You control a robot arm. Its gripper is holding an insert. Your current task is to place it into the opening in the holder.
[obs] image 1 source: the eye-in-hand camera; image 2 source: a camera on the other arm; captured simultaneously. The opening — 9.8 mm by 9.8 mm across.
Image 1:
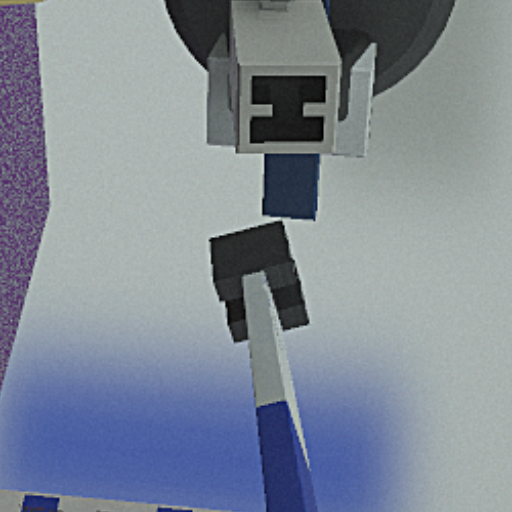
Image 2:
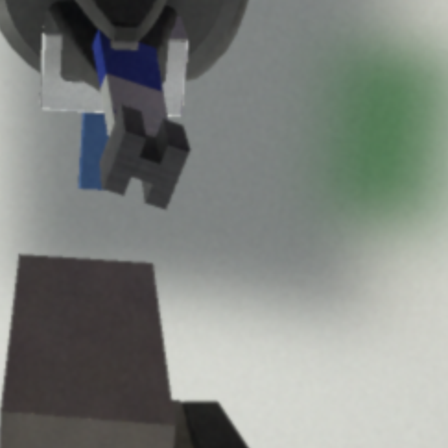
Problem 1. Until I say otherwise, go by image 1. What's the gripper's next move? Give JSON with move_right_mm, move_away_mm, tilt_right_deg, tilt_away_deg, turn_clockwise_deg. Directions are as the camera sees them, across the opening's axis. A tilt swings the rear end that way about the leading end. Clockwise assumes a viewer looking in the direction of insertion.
{"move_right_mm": 6.6, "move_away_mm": -6.7, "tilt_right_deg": -2, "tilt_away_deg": 0, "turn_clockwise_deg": 16}
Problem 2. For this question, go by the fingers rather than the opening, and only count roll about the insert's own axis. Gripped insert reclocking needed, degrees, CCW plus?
-16°
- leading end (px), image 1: (254, 257)
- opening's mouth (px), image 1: (287, 109)
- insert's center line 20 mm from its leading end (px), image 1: (272, 370)
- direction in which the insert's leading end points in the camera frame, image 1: [-0.03, -0.45, 0.89]
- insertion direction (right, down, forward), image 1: [0.00, -0.45, 0.89]
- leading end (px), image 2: (145, 170)
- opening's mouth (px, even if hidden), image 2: (82, 314)
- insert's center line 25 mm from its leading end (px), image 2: (134, 102)
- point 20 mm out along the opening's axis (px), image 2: (82, 220)
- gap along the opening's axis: 23.5 mm
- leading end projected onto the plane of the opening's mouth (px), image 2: (161, 272)
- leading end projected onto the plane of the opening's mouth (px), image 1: (245, 160)
